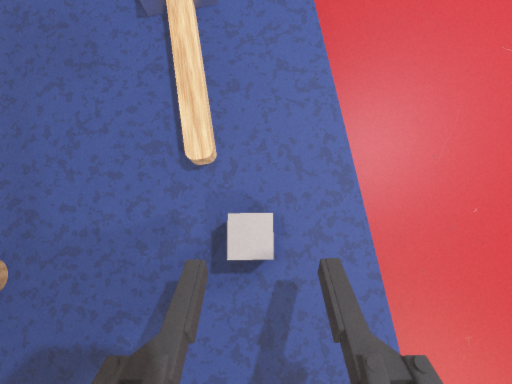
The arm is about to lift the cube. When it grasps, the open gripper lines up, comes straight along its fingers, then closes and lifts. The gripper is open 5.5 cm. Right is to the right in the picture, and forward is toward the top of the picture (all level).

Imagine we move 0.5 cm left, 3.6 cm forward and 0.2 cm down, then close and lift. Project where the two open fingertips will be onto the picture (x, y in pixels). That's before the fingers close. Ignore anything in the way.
[200, 196] and [305, 194]

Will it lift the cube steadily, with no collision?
No

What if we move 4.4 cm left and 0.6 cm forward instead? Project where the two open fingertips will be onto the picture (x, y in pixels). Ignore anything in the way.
[120, 253] and [229, 252]

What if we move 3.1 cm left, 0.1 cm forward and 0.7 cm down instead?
[152, 261] and [255, 260]

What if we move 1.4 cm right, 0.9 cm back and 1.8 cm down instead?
[238, 278] and [337, 277]
